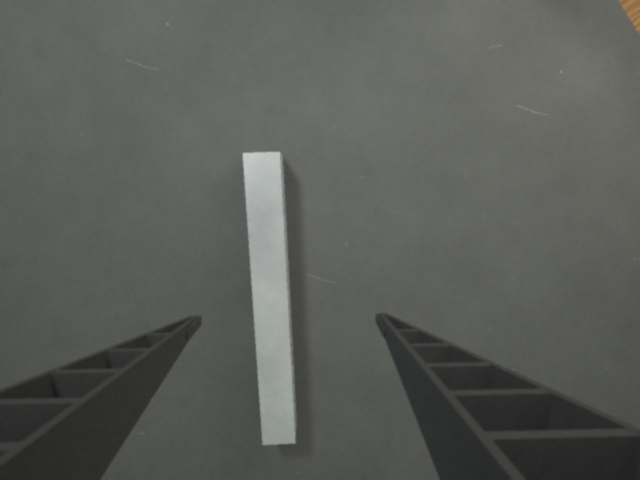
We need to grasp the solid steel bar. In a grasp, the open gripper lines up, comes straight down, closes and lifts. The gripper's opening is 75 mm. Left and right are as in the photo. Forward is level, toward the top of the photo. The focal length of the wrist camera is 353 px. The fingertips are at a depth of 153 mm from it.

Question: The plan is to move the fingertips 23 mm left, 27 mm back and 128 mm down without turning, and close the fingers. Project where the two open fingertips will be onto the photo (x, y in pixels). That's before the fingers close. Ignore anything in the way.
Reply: [223, 294] and [317, 293]

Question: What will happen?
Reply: It's held firmly, and lifts cleanly.

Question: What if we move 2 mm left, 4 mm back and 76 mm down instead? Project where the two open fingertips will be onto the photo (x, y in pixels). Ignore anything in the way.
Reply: [235, 283] and [351, 281]

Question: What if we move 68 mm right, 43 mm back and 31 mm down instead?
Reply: [351, 374] and [489, 372]

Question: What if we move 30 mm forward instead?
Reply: [198, 252] and [377, 250]

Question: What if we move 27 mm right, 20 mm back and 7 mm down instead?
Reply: [267, 355] and [429, 352]

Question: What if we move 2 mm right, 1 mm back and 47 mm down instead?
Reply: [231, 290] and [364, 289]

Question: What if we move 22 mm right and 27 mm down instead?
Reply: [262, 300] and [408, 298]

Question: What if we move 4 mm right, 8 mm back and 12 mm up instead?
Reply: [204, 350] and [391, 347]

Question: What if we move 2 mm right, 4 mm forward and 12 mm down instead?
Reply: [212, 302] and [374, 300]
